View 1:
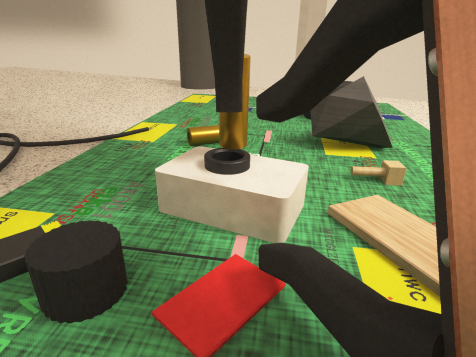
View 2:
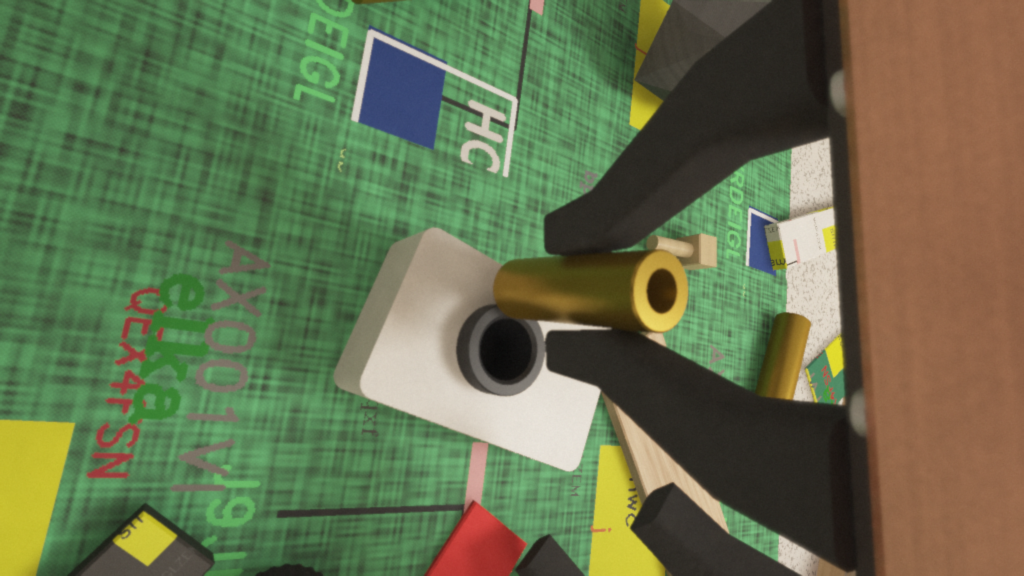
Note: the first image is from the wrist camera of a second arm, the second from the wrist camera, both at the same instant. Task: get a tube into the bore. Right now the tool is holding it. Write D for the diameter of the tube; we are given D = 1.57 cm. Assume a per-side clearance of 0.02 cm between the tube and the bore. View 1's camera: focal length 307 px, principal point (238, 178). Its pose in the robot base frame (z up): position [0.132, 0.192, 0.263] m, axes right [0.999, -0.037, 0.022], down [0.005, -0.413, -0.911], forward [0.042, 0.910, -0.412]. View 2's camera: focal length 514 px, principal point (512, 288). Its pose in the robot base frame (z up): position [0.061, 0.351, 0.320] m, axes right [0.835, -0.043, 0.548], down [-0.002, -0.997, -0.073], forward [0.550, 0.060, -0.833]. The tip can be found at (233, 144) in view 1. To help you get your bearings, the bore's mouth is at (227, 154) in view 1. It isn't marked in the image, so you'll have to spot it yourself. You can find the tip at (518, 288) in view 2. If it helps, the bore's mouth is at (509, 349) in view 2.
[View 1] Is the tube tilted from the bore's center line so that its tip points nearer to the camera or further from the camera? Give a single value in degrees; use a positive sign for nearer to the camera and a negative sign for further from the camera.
-5
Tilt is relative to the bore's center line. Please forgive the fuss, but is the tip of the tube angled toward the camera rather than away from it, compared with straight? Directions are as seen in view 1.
No
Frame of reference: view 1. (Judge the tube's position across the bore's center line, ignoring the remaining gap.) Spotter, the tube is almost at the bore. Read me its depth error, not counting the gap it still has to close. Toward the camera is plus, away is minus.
-15.6 mm
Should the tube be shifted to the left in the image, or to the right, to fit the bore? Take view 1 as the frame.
It should be shifted to the left.
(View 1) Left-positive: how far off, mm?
-3.0 mm
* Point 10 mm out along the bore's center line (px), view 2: (531, 350)
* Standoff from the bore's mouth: 0.8 mm
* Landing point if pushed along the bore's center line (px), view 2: (517, 289)
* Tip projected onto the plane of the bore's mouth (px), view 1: (233, 145)
